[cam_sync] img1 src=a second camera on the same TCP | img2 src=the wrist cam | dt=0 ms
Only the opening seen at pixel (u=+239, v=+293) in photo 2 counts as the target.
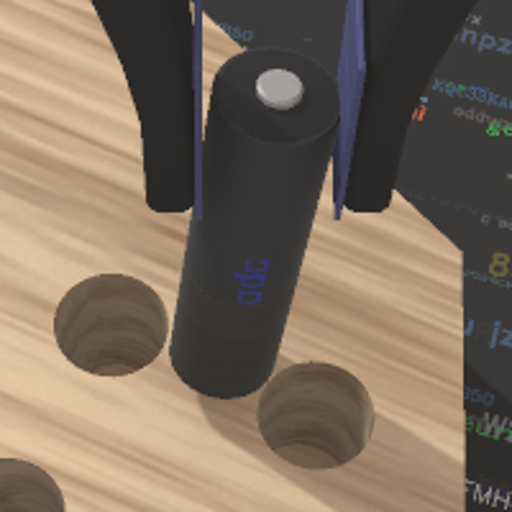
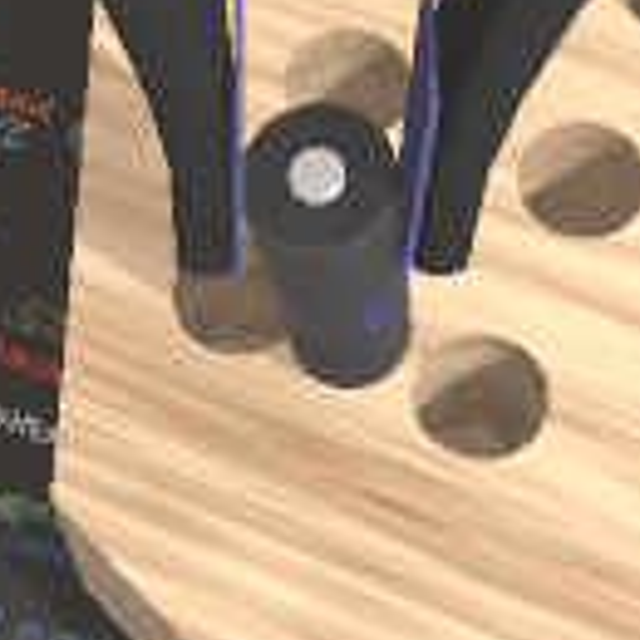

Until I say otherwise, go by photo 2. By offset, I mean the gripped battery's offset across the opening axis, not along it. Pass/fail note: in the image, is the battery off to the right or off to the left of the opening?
Off to the right
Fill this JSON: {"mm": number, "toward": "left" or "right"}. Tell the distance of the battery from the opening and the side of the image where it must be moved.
{"mm": 13, "toward": "left"}
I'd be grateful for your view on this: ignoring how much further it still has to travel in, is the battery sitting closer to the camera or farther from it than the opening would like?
closer
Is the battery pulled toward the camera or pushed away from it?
pulled
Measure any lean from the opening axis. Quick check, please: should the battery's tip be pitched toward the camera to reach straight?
Yes
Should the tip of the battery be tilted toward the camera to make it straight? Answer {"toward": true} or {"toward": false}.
{"toward": true}
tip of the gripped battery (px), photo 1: [222, 355]
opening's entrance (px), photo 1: [315, 414]
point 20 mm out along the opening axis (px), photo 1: [330, 350]
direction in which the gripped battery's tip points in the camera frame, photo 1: [-0.11, 0.52, 0.85]
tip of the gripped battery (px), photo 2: [349, 329]
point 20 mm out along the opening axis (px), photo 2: [234, 213]
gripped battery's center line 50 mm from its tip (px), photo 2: [317, 178]
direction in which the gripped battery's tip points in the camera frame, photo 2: [0.11, 0.16, 0.98]
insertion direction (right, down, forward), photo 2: [0.02, 0.31, 0.95]
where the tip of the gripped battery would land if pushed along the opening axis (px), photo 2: [348, 344]
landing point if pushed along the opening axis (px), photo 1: [221, 369]
